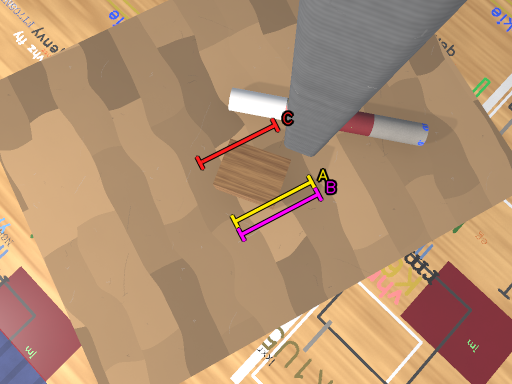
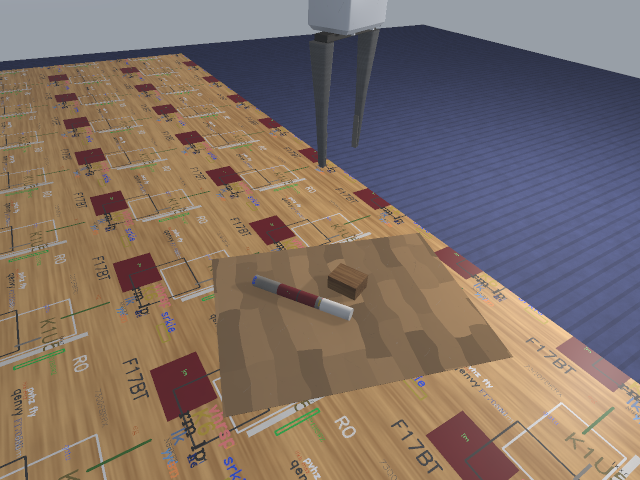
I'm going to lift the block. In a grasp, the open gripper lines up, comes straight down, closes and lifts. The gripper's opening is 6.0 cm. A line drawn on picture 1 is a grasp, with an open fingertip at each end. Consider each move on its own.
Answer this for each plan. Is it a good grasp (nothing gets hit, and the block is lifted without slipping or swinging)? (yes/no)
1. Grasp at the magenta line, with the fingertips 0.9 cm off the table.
no
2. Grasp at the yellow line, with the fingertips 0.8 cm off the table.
no
